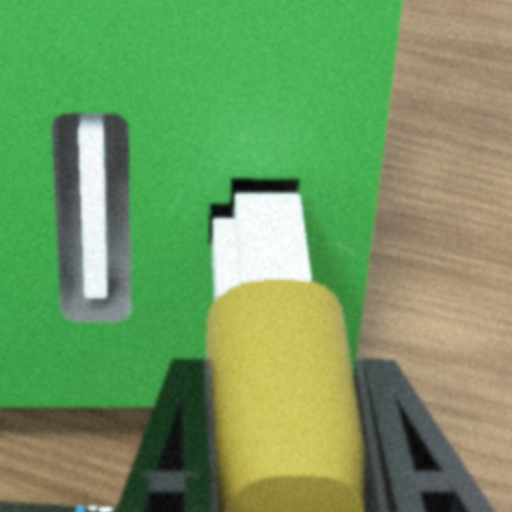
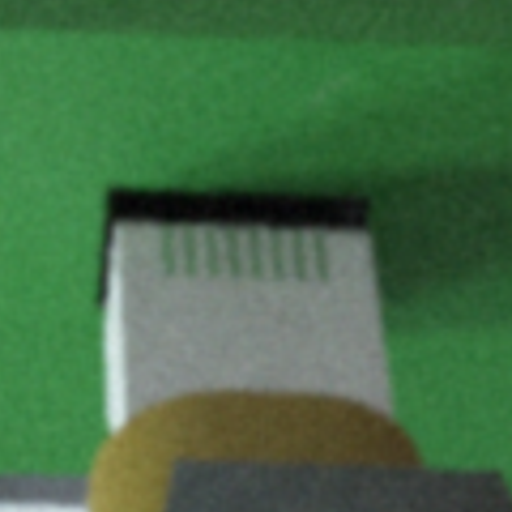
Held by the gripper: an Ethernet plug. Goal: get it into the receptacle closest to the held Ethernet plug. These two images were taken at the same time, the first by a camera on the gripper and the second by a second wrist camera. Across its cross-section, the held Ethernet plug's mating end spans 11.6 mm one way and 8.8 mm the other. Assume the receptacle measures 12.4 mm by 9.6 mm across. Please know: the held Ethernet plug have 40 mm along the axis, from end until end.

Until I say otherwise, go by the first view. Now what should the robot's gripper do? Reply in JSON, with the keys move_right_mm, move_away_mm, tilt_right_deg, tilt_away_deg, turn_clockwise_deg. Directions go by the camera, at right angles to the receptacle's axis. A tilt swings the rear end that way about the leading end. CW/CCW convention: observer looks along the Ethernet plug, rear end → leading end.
{"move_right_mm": -0.1, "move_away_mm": 0.0, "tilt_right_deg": 0, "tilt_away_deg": 0, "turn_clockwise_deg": 0}
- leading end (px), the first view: (264, 236)
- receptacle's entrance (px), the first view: (262, 223)
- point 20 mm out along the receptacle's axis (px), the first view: (275, 348)
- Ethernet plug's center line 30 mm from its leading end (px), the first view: (284, 440)
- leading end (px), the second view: (235, 280)
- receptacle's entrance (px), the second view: (231, 253)
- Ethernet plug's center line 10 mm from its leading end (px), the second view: (247, 422)
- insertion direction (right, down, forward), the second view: [-0.01, -0.63, 0.78]
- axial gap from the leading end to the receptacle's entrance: 2.2 mm
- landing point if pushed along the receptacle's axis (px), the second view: (232, 252)
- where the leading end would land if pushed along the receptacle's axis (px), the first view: (263, 224)
